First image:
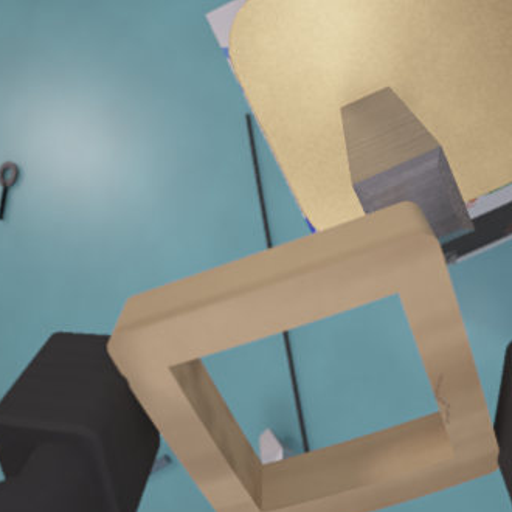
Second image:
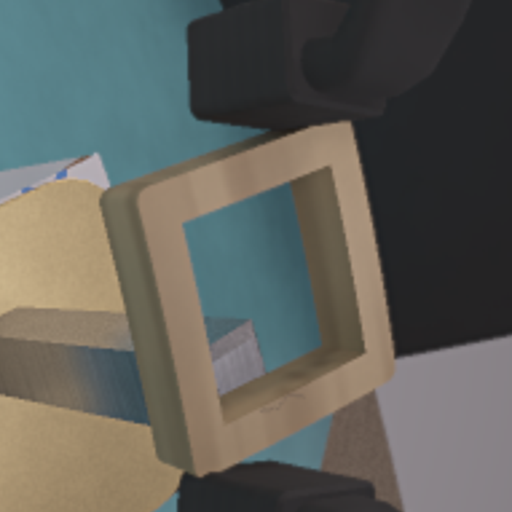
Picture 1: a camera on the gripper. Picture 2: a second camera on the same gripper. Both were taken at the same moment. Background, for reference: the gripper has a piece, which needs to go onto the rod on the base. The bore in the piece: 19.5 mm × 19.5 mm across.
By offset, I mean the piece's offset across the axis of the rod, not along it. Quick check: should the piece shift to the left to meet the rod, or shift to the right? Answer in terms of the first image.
It should shift to the right.
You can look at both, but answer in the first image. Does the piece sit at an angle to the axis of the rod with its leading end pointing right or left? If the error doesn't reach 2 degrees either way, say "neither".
Left
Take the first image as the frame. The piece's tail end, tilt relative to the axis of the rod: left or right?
Right
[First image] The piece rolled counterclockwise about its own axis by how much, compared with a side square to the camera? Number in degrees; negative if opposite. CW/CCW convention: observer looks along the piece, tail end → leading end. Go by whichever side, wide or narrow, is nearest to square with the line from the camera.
16
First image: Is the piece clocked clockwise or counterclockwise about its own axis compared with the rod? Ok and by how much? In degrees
5 degrees clockwise
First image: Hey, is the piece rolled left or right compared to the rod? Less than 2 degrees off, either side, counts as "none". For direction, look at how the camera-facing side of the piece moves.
Right
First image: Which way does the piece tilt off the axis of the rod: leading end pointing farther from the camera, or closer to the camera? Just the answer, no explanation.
Closer
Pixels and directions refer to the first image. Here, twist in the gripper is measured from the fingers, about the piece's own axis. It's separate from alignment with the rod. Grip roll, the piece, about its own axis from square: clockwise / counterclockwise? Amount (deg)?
20 degrees counterclockwise
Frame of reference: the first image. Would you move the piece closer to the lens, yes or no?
Yes
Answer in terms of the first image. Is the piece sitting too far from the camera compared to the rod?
Yes
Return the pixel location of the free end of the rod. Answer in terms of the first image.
(416, 212)
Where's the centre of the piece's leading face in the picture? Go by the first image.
(317, 371)
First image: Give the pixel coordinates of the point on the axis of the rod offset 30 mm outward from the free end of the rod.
(483, 364)
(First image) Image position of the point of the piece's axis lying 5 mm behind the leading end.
(320, 405)
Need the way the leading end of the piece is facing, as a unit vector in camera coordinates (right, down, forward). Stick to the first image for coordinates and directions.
[-0.06, -0.34, 0.94]
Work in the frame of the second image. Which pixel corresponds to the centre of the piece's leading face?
(238, 287)
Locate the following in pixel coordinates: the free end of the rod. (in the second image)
(241, 379)
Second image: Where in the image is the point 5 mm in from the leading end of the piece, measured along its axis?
(269, 290)
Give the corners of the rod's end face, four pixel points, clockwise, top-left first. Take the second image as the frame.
(210, 364), (254, 336), (270, 394), (227, 423)
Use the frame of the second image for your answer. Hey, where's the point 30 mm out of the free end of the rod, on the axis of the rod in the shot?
(443, 404)
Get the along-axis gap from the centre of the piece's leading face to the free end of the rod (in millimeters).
12.0
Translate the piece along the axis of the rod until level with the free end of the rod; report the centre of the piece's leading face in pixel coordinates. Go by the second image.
(166, 286)
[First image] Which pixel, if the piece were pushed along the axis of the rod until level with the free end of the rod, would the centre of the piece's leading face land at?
(318, 313)
